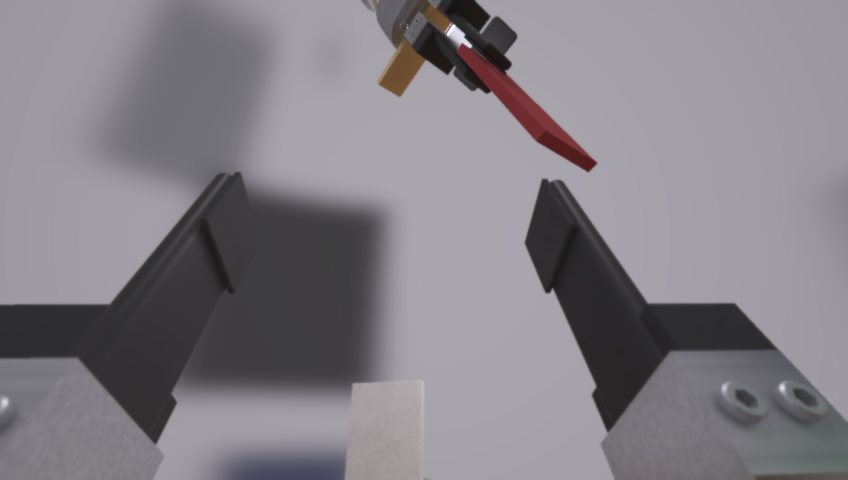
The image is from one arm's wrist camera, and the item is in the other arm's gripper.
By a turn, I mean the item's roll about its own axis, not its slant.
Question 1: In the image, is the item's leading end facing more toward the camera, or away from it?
toward
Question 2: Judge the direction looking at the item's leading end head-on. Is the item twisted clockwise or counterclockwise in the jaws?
counterclockwise
